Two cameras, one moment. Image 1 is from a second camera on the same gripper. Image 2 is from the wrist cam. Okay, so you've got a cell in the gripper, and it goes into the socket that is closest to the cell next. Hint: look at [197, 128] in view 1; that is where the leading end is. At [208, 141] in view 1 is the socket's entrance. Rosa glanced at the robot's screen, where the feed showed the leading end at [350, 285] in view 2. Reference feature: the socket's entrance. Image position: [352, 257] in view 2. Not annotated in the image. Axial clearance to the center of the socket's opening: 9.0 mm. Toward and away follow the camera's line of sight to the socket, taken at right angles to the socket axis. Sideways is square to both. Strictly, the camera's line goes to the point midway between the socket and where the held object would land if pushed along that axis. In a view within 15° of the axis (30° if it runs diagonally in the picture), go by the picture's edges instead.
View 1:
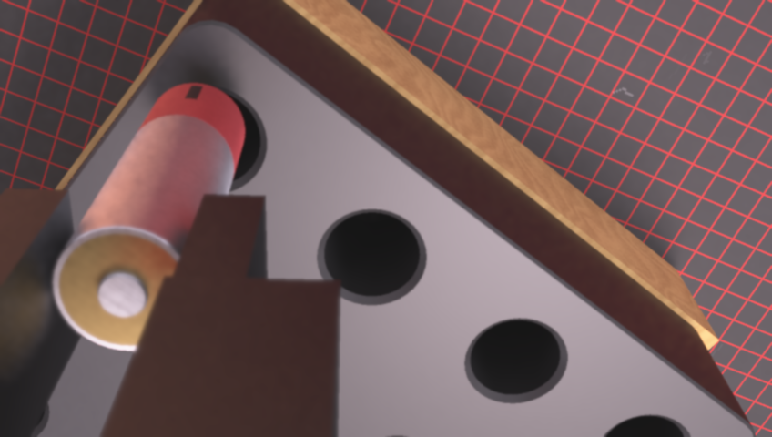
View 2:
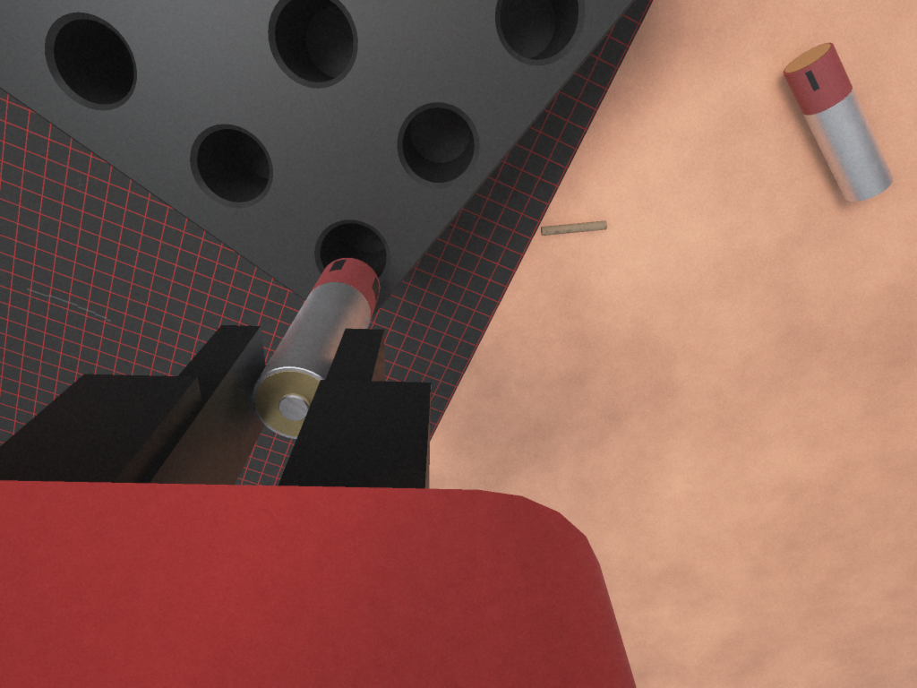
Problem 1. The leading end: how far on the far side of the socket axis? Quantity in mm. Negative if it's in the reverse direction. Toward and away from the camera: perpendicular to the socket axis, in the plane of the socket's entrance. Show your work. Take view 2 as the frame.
View 2: leading end at [350, 285], socket at [352, 257]
View 1: leading end at [197, 128], socket at [208, 141]
Let g be the gap along the axis, d the offset away from view 2's camera, and s the offset to the right in view 2
s ≈ 3.0 mm
In view 2 it looks 8.1 mm out along the axis: 0.34 g + 0.94 d - 0.02 s = 8.1
In view 1 it looks -1.4 mm out along the axis: 0.4 g - 0.92 d - 0.03 s = -1.4
Solving: g = 9.1 mm, d = 5.4 mm
=> 5.4
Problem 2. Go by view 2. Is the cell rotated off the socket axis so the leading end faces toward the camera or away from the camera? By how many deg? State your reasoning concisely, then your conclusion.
Leading end at [350, 285]
50 mm back along its center line: [312, 368]
If it were straight, that would be at [316, 362]
The difference has a component of 7.9 px away from the camera
At about 3.75 px/mm, that's 7.9 / 3.75 = 2.1 mm
Its rear end leans asin(2.1 / 50) = 2° that way, so its leading end points toward the camera
=> Toward, 2 degrees
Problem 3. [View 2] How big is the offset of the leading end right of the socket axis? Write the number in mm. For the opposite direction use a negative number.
3.0
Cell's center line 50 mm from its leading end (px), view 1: [146, 241]
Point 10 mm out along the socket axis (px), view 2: [347, 267]
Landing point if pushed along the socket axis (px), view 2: [354, 275]
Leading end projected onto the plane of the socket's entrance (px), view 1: [204, 112]
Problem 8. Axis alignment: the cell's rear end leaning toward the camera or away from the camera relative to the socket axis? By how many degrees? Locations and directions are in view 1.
Toward, 2 degrees
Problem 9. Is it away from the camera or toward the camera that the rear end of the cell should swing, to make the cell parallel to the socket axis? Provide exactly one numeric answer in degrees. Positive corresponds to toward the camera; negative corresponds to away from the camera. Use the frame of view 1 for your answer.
-2
